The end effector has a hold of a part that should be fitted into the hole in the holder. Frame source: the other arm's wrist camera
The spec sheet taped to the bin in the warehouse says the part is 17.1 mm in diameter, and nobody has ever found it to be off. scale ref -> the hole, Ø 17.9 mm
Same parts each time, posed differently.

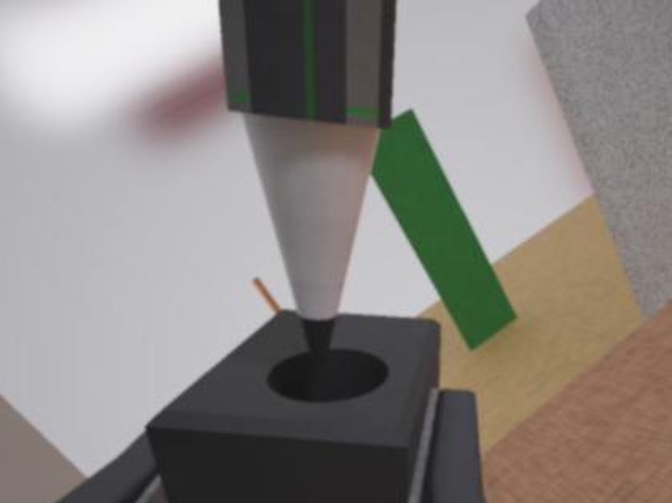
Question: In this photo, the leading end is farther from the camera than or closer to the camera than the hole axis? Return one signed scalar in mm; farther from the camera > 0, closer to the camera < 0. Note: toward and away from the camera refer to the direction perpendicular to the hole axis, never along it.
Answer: -4.9
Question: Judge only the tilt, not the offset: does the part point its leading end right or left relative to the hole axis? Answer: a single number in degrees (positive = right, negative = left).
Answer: -4
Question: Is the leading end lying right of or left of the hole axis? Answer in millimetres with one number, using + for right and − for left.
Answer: -1.4
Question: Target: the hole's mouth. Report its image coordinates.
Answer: (329, 372)
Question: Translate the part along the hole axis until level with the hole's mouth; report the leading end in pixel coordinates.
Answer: (321, 389)
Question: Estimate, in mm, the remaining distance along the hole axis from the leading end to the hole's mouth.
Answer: 4.1 mm

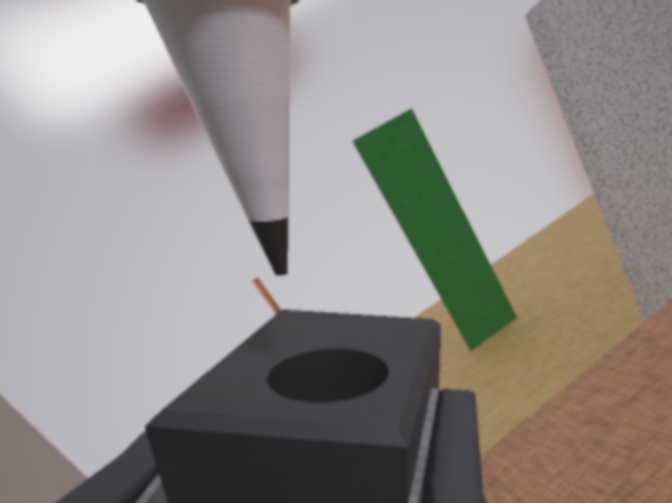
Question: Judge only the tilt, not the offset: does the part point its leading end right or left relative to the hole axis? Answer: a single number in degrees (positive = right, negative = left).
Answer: +5
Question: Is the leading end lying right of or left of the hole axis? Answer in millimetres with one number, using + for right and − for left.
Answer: -5.1
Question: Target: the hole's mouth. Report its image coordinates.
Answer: (329, 372)
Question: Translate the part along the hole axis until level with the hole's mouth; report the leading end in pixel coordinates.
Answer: (294, 374)
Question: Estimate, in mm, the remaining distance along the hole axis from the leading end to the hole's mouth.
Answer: 15.1 mm

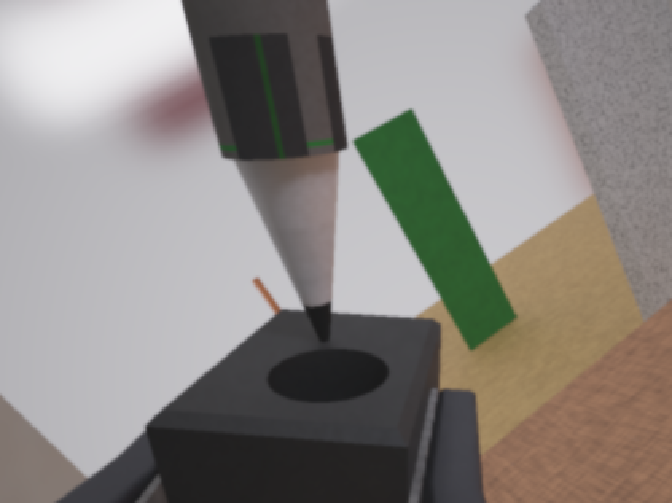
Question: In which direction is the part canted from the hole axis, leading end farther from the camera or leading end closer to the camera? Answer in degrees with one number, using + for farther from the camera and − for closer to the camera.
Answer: +3
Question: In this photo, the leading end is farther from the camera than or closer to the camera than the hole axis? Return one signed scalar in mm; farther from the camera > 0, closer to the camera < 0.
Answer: +12.3
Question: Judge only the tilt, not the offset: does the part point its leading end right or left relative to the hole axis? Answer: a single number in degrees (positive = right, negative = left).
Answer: +5
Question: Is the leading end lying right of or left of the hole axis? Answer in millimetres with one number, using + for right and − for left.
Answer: -0.3
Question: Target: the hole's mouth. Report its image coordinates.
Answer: (329, 372)
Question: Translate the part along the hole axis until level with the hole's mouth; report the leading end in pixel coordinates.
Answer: (324, 341)
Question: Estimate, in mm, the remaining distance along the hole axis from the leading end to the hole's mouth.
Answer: 0.2 mm

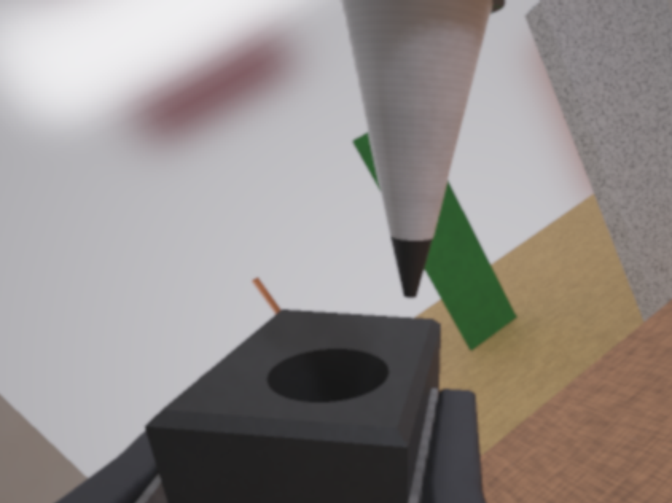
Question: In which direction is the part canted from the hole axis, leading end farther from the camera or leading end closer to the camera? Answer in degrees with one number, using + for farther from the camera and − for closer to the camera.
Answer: 0
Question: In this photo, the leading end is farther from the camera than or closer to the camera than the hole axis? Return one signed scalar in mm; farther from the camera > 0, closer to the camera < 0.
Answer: -8.9
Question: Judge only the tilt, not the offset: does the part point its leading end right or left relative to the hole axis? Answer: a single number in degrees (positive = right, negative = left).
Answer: -1
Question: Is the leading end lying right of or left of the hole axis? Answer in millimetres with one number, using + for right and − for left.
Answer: +11.4
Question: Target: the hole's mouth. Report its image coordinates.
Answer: (329, 372)
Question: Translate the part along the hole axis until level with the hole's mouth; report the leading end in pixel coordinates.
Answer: (410, 397)
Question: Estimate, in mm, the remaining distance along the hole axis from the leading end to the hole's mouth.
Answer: 14.7 mm

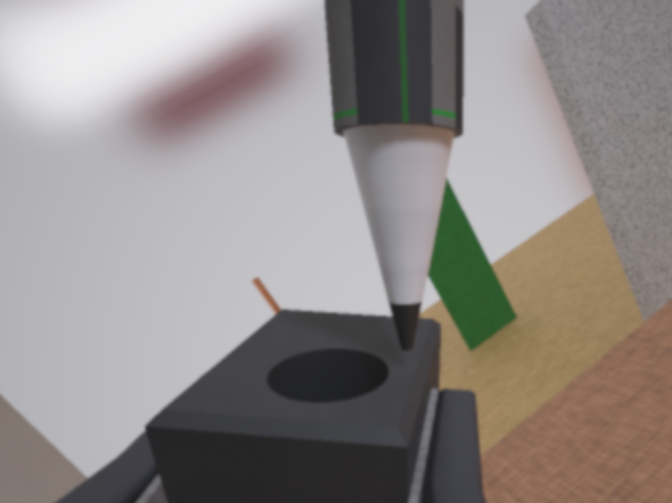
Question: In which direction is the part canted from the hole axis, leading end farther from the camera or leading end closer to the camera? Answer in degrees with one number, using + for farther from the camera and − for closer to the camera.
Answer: -9
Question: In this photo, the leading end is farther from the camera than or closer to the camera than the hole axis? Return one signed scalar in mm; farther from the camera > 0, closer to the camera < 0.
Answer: +0.5
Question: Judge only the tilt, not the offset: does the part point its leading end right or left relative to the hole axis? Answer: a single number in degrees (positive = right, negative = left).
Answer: +1
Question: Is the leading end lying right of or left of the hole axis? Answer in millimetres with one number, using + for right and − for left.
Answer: +11.8
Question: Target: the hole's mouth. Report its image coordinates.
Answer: (329, 372)
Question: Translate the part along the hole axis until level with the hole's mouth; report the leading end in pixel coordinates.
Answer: (407, 368)
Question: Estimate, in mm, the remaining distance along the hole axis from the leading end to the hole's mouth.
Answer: 3.2 mm

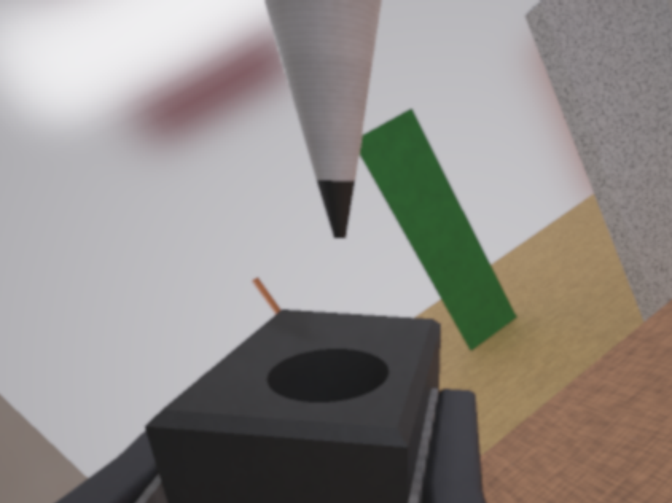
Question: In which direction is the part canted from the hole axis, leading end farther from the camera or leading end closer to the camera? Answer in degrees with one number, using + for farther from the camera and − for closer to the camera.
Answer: -4
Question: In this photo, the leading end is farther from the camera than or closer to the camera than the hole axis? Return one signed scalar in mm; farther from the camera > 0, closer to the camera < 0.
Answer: +1.9
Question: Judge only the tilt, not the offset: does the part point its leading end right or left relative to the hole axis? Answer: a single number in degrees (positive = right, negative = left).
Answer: 0
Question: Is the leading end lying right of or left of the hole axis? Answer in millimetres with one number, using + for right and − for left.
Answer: +2.9
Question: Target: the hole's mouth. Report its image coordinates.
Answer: (329, 372)
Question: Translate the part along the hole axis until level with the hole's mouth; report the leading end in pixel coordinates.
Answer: (348, 365)
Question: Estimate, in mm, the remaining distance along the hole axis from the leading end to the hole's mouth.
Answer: 19.6 mm

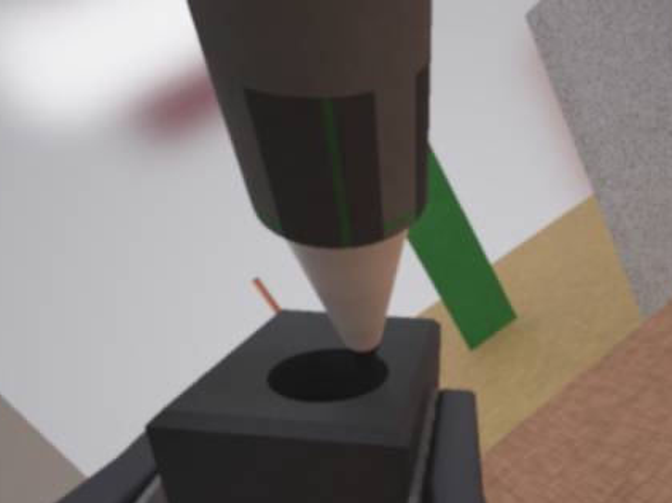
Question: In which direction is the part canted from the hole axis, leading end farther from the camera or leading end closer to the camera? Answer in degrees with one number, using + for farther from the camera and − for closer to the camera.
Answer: +27
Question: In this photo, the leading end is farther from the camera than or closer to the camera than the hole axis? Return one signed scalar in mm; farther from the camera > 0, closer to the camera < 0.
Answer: -1.7
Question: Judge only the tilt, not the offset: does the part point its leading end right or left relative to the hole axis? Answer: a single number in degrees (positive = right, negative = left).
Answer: +4
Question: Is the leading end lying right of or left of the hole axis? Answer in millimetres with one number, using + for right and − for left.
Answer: +5.5
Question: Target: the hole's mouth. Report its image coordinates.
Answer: (329, 372)
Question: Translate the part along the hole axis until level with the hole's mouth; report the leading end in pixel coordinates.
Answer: (367, 375)
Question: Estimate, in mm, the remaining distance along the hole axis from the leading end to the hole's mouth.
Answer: 1.2 mm

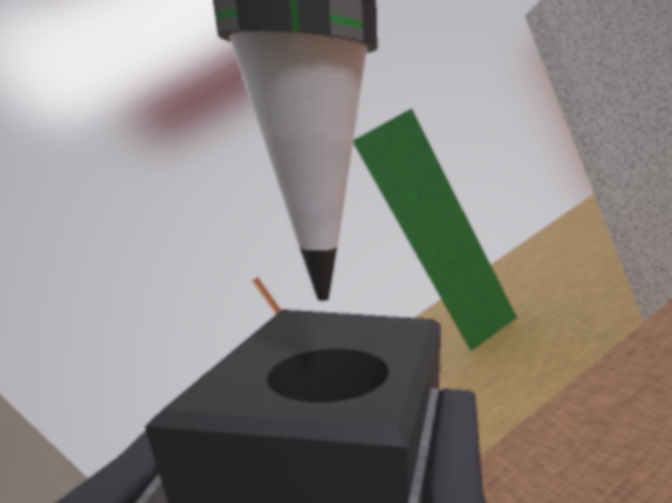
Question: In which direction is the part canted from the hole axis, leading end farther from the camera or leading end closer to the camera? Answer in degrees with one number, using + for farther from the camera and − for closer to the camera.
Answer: 0
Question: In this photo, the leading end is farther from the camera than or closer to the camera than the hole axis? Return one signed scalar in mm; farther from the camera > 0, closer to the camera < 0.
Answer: 0.0
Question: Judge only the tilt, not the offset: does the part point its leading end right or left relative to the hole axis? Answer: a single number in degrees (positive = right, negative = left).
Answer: 0
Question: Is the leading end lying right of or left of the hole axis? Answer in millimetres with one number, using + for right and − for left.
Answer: 0.0
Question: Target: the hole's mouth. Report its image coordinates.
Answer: (329, 372)
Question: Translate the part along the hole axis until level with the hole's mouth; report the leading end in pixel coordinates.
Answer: (329, 372)
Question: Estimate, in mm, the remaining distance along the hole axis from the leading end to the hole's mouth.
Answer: 11.5 mm
